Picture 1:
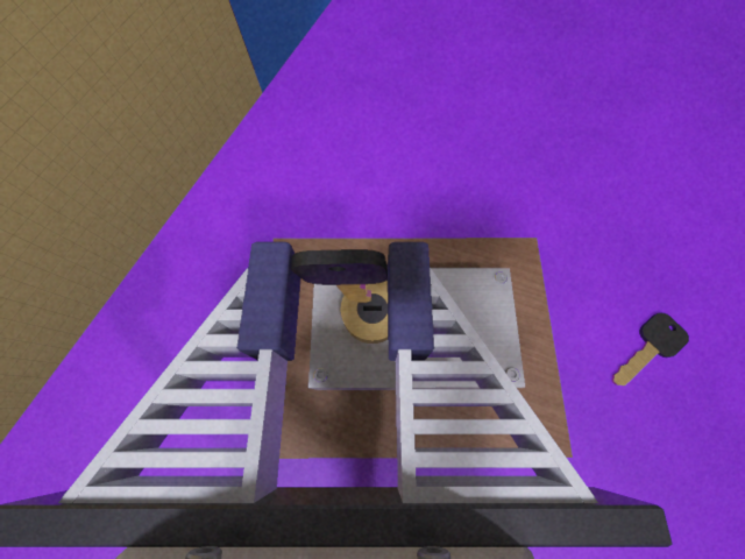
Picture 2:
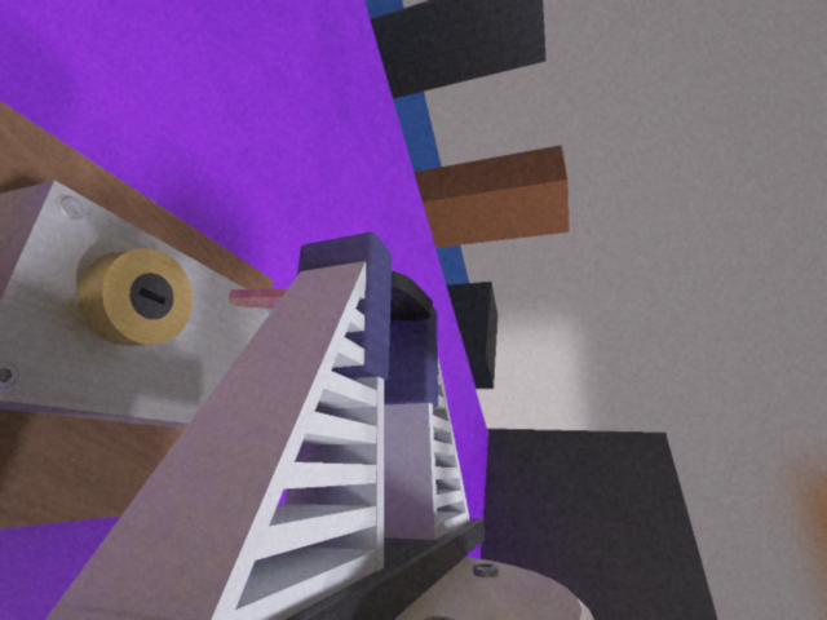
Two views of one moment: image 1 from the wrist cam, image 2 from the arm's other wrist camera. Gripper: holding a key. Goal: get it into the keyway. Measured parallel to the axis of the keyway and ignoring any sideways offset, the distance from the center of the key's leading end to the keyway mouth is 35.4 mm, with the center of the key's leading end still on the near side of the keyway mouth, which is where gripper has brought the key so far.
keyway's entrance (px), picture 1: (372, 308)
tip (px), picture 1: (362, 299)
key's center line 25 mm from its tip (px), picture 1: (353, 285)
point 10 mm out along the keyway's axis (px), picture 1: (372, 302)
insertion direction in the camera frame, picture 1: [0.00, 0.33, 0.94]
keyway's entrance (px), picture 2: (152, 296)
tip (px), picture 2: (234, 299)
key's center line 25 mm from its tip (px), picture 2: (308, 298)
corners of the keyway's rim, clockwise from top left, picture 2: (140, 287), (166, 297), (164, 305), (138, 294)
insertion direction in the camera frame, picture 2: [-0.95, 0.07, 0.31]
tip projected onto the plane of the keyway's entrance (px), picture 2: (137, 308)
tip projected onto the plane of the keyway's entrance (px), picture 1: (365, 319)
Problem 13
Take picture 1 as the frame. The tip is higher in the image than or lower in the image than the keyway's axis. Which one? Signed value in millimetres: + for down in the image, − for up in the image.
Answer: 5.4
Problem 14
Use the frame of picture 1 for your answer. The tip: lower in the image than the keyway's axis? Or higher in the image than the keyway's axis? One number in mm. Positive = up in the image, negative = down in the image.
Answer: -5.4
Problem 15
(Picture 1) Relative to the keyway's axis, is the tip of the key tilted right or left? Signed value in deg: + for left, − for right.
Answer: -5
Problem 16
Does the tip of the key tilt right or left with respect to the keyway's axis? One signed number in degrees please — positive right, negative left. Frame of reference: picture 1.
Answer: 5
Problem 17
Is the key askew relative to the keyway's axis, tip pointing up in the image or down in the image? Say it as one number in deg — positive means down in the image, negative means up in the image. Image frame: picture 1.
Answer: -6
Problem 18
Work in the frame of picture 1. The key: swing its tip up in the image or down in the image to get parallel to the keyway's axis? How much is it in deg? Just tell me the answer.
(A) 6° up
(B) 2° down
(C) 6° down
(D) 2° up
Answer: C
